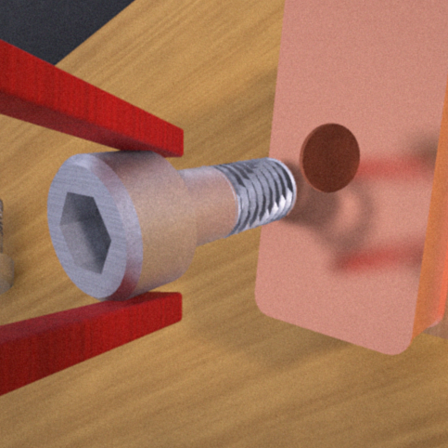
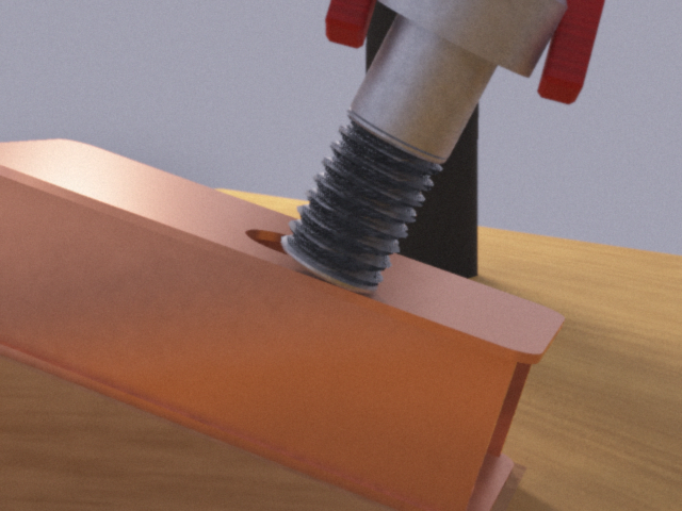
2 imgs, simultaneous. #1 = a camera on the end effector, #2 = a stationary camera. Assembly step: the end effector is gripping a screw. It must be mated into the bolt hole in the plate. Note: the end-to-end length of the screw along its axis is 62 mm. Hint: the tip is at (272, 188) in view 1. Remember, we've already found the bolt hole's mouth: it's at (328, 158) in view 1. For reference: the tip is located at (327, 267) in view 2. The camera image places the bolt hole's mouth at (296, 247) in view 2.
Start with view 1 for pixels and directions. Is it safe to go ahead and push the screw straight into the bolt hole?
Not yet. Tilt the screw's tail end 10 degrees toward the top of the picture, pivoting on its tip. Shift the screw 11 mm toward the top of the picture and 18 mm to the near side. Then slide it straight in.
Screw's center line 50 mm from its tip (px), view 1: (134, 221)
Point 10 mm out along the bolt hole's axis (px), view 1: (310, 154)
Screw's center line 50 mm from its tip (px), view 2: (459, 16)
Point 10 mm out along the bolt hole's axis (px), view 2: (311, 198)
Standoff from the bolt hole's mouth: 2 mm
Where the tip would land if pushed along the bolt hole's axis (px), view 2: (324, 277)
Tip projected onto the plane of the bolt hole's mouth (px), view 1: (275, 188)
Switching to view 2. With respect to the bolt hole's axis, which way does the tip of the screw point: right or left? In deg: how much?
Left, 10 degrees
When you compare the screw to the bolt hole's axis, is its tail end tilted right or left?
Right
